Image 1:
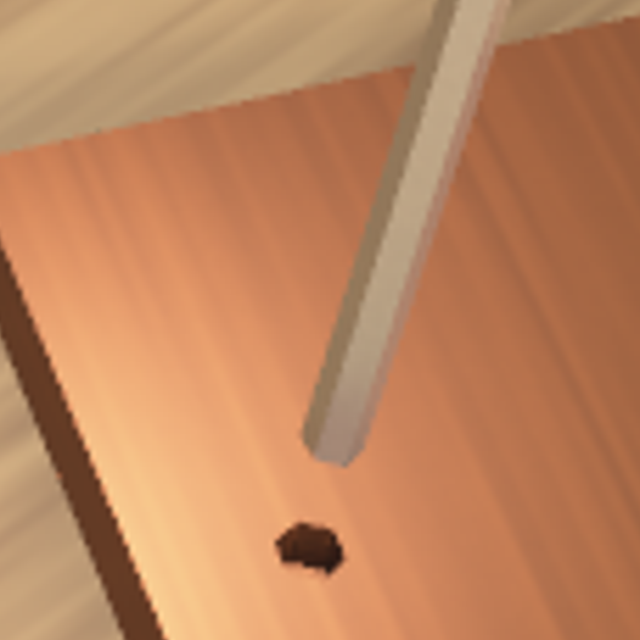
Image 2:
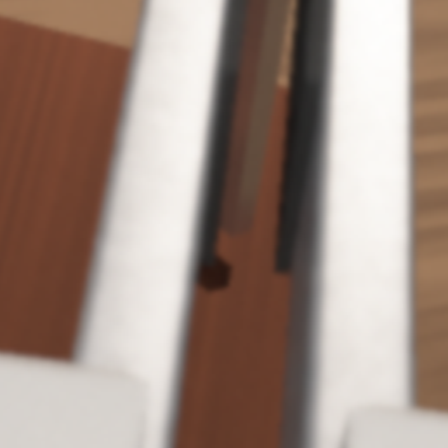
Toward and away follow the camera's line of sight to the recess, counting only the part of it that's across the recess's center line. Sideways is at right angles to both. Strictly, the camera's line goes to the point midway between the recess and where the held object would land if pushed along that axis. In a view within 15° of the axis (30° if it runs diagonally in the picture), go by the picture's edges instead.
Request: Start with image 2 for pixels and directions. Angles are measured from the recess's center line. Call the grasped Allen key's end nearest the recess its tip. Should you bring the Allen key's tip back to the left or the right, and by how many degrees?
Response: The left, 7°
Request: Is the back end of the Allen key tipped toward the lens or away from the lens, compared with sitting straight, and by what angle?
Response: Toward the lens, 7°
